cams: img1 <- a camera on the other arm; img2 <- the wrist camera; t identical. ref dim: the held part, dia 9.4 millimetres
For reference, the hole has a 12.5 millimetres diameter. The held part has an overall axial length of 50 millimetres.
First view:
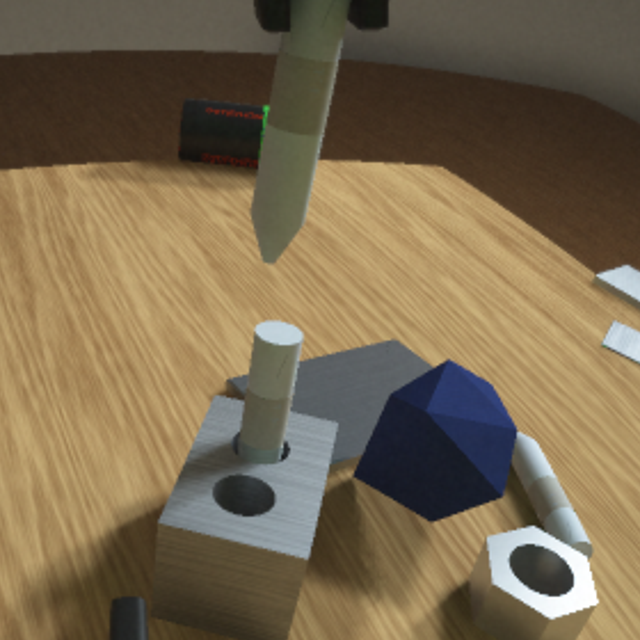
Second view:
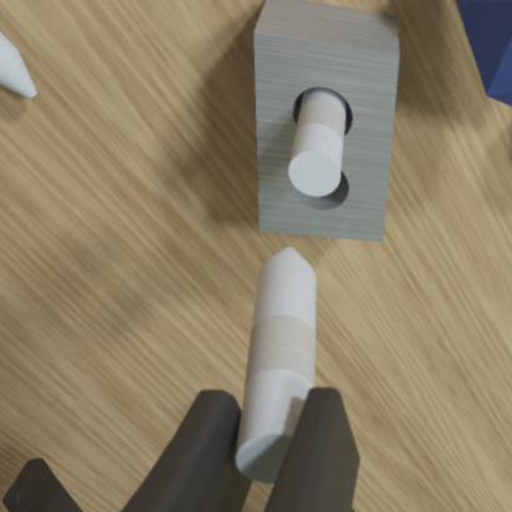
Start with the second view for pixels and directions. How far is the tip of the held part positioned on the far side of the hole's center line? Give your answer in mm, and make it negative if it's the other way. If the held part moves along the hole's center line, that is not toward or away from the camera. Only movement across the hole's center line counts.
-10
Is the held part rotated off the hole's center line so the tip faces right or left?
Left
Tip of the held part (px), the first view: (268, 261)
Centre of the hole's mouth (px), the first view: (244, 494)
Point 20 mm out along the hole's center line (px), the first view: (257, 411)
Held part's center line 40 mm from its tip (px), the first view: (311, 39)
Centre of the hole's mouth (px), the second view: (321, 185)
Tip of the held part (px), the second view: (289, 252)
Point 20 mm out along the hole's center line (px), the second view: (315, 230)
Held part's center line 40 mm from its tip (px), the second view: (278, 406)
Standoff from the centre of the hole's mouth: 45 mm
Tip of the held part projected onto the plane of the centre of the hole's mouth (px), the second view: (307, 143)
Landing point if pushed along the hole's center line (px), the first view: (239, 461)
